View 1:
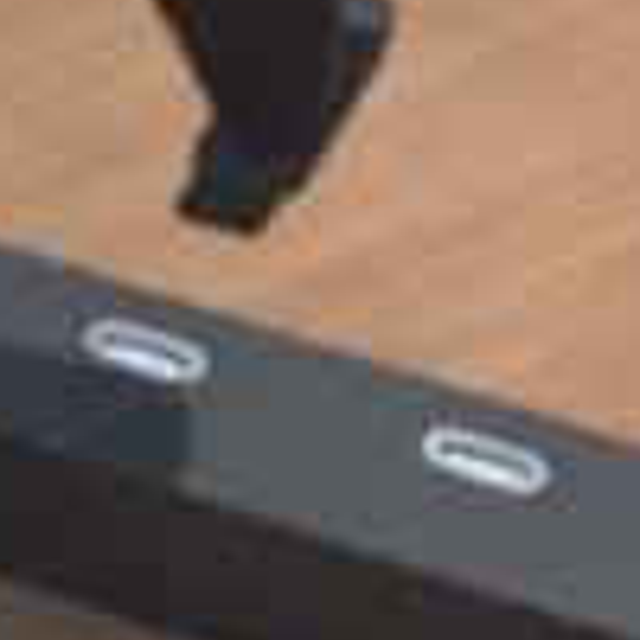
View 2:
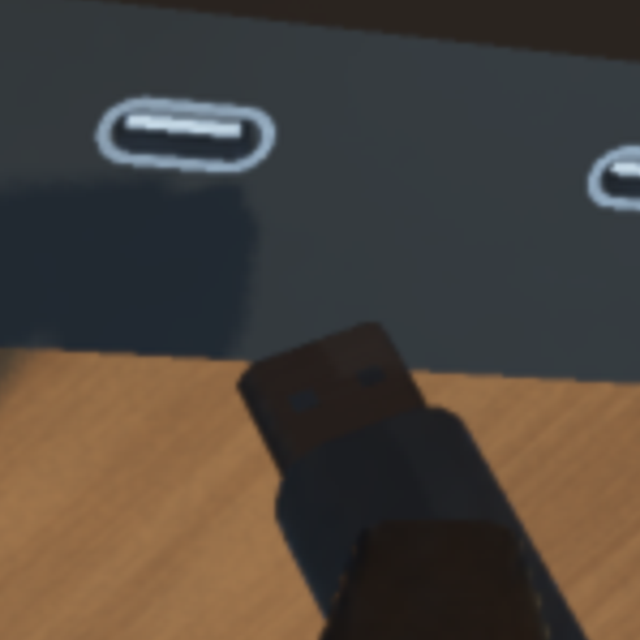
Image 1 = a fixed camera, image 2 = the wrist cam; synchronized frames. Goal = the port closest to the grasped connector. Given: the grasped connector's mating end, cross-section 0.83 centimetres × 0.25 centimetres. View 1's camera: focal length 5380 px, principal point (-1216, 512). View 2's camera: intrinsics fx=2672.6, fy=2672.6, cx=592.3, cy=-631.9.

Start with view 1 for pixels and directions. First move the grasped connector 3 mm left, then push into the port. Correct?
No. Swing the grasped connector's back end 12 degrees left and 5 degrees farther from the camera, pivoting on its leading end. Roll it 18 degrees clockwise, as seen from its back end. Then make that move, and push it straight in.

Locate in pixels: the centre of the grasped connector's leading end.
(216, 221)

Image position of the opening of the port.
(145, 351)

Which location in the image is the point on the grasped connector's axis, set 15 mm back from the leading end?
(281, 112)

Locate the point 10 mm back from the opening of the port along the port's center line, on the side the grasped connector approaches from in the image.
(164, 269)

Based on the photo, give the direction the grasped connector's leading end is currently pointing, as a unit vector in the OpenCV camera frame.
[-0.16, 0.57, 0.80]

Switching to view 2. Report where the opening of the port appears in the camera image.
(186, 134)

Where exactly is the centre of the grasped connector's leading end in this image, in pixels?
(310, 355)

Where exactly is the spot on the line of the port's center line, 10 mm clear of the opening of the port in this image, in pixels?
(220, 255)

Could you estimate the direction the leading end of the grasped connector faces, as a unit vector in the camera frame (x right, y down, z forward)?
[-0.48, -0.48, 0.73]

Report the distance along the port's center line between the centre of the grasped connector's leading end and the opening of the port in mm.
17 mm

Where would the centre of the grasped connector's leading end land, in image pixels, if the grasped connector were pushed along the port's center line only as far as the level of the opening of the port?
(244, 139)

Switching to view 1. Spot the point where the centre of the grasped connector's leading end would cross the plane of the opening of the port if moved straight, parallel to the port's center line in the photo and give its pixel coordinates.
(183, 363)

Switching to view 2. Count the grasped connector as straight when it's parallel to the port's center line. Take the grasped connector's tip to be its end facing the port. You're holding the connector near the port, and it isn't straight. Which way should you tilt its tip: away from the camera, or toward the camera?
away
